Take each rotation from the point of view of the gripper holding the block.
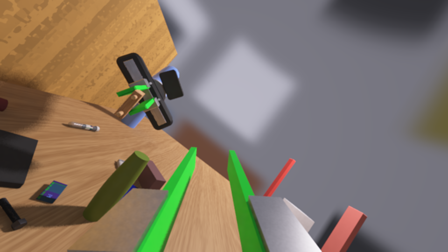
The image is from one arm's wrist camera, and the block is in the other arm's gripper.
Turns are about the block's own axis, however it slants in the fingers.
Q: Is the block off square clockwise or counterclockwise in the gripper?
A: Clockwise
